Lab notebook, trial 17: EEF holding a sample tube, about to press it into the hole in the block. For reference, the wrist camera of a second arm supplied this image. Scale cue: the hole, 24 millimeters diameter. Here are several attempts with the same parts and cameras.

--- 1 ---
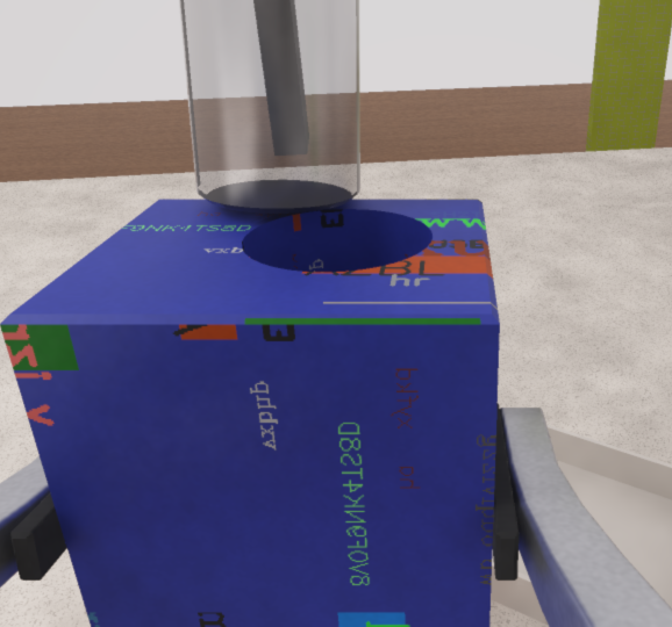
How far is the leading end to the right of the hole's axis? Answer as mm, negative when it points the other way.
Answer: -7.3
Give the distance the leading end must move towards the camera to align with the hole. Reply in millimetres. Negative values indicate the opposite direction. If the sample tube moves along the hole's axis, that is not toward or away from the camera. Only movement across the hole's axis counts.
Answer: 18.2
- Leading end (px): [280, 195]

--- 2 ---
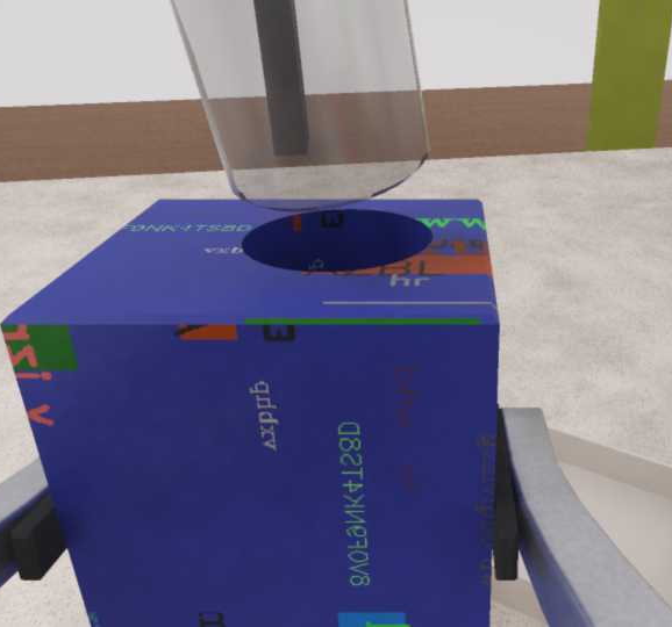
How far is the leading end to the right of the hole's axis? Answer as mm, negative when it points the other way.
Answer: -0.2
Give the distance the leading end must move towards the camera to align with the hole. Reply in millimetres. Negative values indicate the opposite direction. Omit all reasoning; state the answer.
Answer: -3.7
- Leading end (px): [332, 169]

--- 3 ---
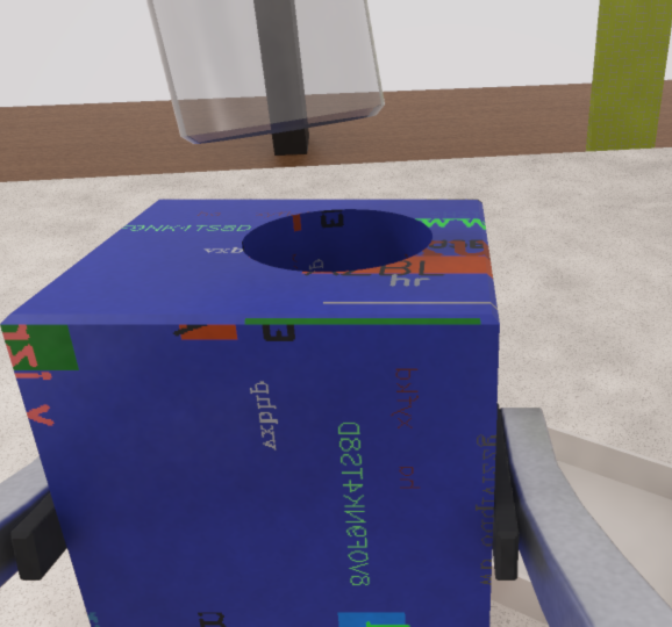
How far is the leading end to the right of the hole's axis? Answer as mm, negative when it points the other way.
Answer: -5.1
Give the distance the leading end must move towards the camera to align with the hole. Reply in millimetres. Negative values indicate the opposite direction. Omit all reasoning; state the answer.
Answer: -1.4
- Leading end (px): [287, 128]

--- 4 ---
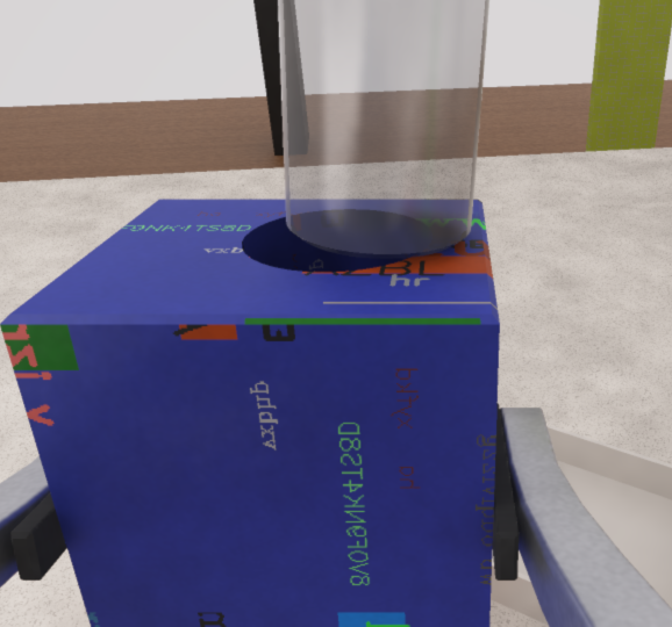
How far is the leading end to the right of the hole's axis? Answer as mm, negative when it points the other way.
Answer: 5.3
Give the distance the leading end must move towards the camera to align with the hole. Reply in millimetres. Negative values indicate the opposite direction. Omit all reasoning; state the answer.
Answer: 0.2
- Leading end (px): [379, 228]

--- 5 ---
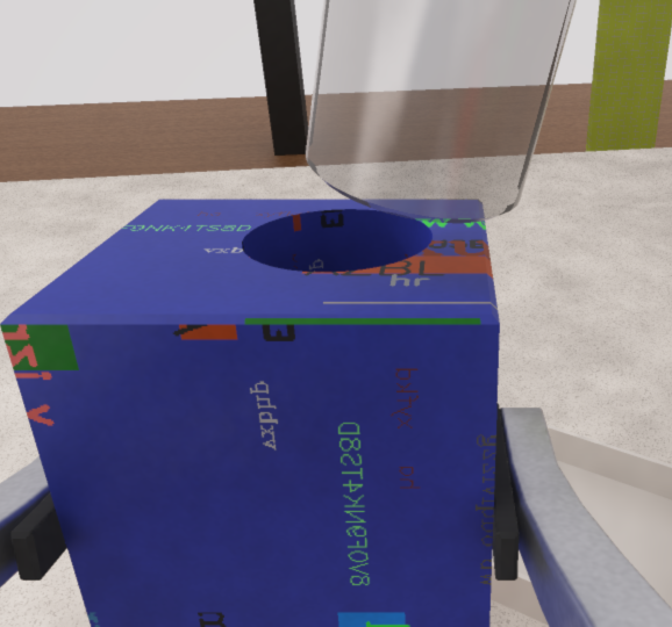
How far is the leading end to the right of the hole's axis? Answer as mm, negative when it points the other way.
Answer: 9.0
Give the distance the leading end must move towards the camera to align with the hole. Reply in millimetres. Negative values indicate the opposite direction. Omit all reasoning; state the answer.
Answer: -11.3
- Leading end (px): [413, 180]

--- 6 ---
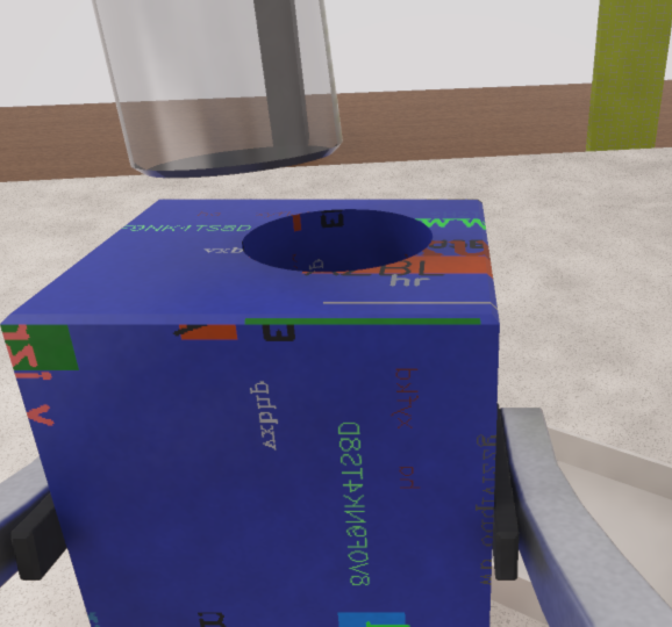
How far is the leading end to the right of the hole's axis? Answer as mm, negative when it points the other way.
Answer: -10.5
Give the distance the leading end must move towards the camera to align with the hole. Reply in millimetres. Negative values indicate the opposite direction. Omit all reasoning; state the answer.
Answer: -2.9
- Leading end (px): [241, 160]
